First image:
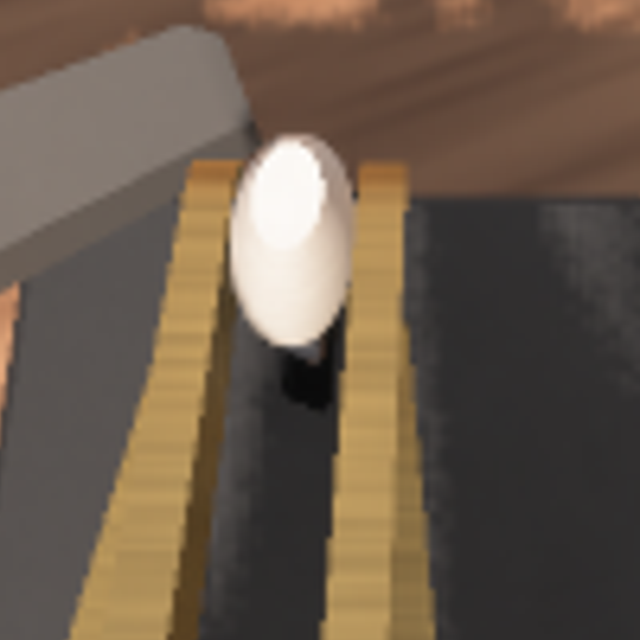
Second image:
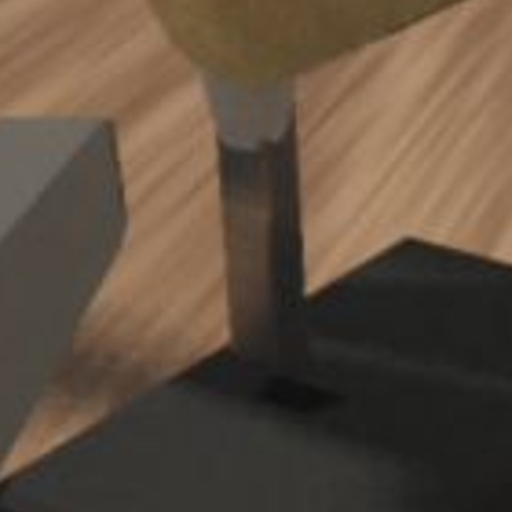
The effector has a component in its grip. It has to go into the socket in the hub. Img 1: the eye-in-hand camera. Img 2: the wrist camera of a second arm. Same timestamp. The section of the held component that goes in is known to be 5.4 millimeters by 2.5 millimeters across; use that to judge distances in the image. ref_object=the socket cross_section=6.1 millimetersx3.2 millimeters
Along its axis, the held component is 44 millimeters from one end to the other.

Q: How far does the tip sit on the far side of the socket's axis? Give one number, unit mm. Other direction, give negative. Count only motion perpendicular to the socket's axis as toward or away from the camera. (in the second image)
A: 1
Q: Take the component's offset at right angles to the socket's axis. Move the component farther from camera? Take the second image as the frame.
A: No
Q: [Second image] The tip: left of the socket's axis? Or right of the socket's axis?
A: left
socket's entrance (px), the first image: [310, 354]
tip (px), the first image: [305, 312]
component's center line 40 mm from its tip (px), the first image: [289, 209]
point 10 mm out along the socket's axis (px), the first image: [304, 336]
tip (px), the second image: [265, 351]
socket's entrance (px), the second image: [295, 395]
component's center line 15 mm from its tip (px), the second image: [252, 137]
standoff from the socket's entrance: 3 mm
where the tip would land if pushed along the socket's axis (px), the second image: [268, 389]
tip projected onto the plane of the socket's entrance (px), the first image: [306, 318]
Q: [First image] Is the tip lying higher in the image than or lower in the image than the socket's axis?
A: higher
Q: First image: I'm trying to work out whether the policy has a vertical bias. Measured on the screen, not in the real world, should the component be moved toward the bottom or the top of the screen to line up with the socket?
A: Bottom
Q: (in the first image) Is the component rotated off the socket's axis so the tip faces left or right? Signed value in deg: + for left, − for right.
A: 1
